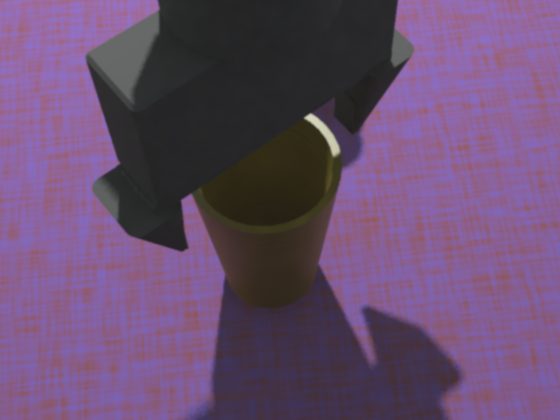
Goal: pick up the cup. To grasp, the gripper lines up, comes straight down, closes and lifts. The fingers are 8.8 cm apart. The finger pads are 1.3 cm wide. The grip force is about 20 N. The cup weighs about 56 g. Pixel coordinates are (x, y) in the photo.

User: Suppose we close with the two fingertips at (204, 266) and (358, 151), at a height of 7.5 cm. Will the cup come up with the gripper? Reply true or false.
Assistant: true
